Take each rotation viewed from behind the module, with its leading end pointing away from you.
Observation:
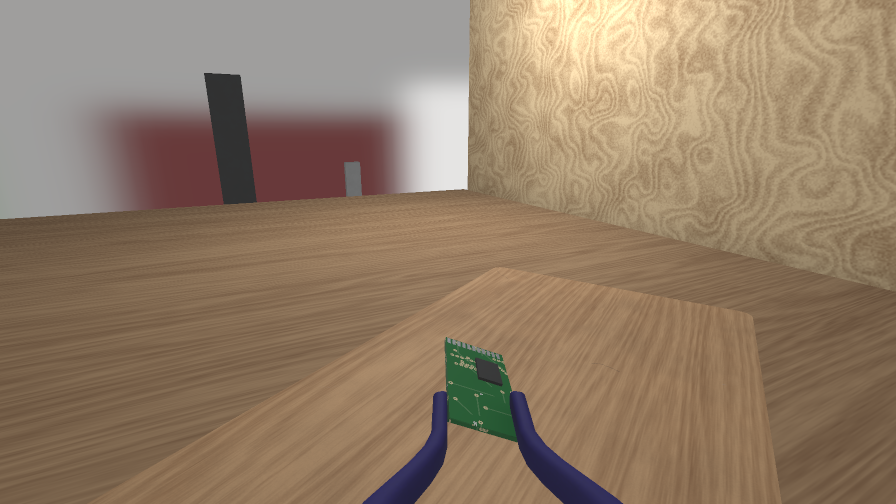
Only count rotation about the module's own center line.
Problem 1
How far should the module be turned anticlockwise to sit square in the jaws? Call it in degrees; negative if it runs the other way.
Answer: 21
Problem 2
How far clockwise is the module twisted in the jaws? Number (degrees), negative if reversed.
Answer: 21
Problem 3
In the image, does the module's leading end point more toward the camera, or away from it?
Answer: away
